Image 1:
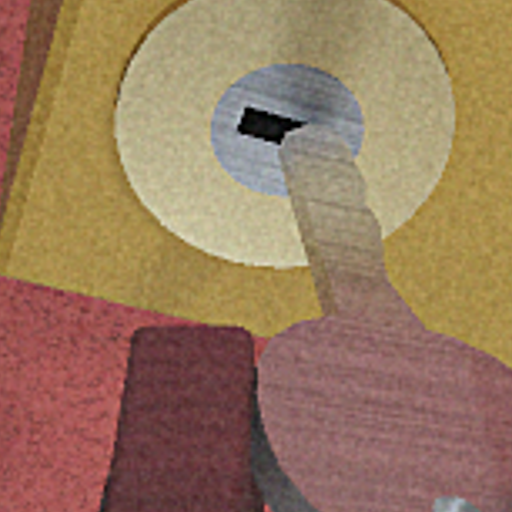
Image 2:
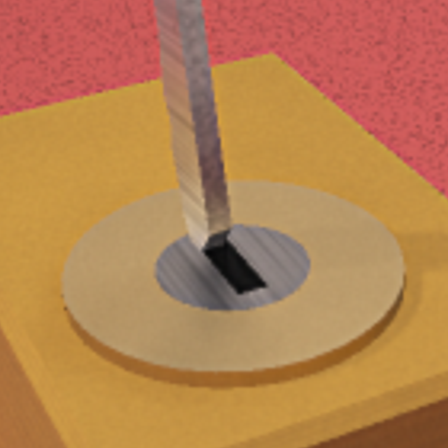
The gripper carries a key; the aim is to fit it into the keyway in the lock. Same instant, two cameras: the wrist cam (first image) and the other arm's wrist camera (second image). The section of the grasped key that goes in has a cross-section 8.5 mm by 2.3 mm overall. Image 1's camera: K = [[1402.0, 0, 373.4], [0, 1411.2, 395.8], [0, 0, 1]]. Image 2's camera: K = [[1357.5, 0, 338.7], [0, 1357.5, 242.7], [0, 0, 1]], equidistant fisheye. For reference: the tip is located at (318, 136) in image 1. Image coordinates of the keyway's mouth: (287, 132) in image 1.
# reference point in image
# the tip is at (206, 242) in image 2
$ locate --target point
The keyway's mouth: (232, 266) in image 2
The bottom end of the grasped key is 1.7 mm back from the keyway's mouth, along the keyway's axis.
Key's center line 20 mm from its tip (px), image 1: (361, 265)
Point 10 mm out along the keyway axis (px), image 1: (294, 193)
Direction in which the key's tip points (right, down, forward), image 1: [-0.21, -0.66, 0.72]
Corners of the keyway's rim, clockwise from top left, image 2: (197, 246), (226, 238), (268, 286), (238, 295)
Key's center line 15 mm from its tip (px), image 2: (184, 93)
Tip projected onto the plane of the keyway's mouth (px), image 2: (207, 257)
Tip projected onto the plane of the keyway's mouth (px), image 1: (317, 126)
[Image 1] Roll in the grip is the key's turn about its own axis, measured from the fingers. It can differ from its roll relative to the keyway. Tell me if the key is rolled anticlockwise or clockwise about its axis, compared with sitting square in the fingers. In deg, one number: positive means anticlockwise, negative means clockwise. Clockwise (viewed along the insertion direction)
-21
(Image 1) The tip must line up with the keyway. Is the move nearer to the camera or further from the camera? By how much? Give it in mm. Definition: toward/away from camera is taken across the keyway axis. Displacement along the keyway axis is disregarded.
0.2 mm further
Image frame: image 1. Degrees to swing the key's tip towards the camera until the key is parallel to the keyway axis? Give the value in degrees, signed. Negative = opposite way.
0
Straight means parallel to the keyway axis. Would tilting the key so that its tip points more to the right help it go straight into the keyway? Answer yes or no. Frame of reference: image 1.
yes
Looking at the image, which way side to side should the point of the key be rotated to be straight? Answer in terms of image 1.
Right
